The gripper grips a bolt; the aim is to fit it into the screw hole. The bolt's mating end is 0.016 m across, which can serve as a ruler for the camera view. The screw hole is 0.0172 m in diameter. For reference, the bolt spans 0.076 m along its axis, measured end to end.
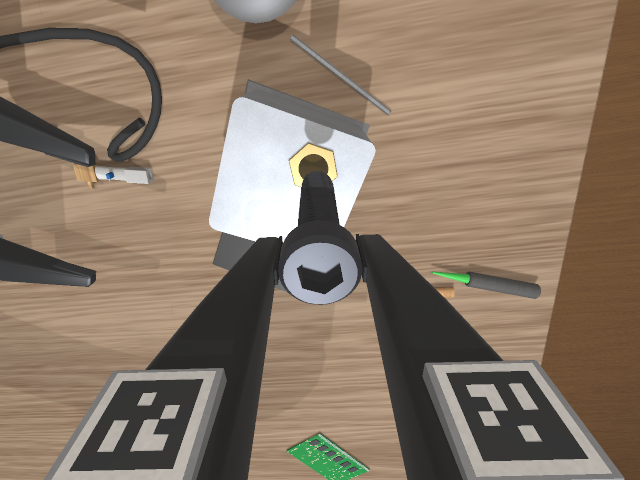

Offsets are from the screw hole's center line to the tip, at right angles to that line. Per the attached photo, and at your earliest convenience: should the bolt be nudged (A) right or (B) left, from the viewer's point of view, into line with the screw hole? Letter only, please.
B
